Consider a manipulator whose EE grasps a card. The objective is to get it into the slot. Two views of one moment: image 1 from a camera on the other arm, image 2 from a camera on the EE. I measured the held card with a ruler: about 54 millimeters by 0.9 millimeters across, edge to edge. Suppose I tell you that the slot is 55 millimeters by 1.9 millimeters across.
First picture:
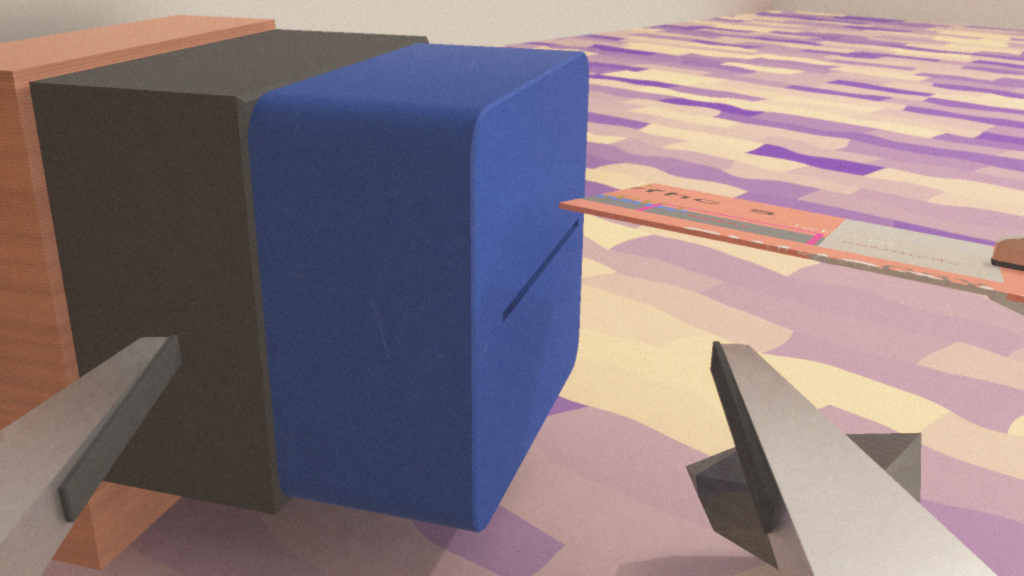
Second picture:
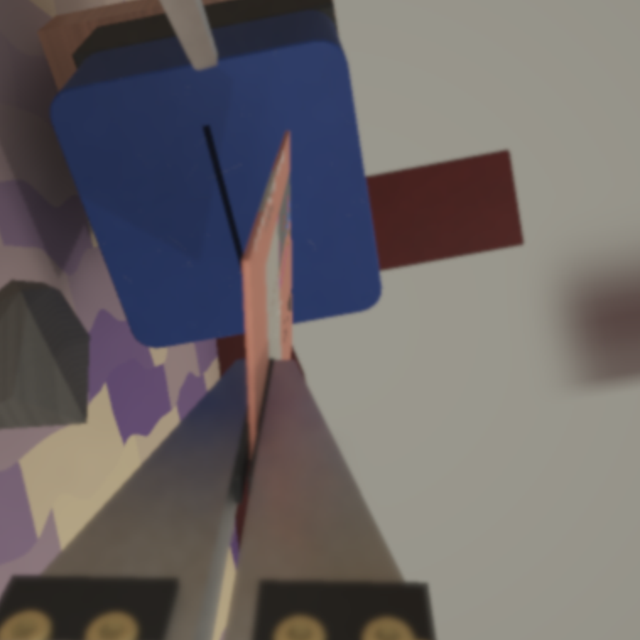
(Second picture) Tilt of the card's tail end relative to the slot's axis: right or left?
left
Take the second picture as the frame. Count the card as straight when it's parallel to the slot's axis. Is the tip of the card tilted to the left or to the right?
The tip is tilted to the right.
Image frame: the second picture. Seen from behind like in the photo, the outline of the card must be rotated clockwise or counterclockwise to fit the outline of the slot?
counterclockwise
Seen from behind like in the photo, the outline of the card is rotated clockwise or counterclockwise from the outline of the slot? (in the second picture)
clockwise
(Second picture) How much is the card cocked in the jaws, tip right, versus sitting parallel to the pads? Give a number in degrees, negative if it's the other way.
0
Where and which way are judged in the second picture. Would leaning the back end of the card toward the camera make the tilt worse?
Yes
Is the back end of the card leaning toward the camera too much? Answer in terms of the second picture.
Yes
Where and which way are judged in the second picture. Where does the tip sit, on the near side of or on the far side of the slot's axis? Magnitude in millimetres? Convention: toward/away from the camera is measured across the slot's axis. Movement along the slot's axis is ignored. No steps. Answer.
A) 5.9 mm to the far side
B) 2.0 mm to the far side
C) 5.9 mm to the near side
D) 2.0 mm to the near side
D
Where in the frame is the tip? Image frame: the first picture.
[611, 193]
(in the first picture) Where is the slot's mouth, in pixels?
[545, 263]
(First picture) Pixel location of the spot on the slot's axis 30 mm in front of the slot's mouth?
[705, 281]
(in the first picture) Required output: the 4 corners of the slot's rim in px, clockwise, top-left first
[578, 218], [577, 226], [503, 321], [503, 311]
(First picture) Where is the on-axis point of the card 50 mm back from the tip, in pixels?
[900, 249]
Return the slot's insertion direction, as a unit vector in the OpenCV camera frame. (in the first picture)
[-0.96, -0.11, 0.26]
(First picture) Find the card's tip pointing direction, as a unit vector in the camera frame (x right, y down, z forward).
[-0.90, -0.22, 0.37]
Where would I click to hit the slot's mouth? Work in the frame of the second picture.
[232, 227]
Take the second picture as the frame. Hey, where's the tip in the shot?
[289, 241]
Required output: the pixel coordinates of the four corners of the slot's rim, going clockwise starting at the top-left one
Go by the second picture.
[202, 128], [210, 126], [258, 312], [252, 313]
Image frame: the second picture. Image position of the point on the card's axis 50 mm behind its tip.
[273, 329]
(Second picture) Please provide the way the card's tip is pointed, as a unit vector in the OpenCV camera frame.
[0.02, -0.42, 0.91]
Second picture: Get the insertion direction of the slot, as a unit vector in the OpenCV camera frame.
[-0.06, -0.54, 0.84]
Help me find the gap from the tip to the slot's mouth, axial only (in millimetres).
11.8 mm
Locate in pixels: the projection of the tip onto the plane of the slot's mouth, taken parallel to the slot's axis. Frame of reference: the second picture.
[287, 221]
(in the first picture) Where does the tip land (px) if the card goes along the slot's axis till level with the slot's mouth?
[549, 188]
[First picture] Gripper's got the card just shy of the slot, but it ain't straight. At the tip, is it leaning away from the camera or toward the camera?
Away
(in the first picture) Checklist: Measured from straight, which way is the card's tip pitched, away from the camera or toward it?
The tip is pitched 7° away from the camera.
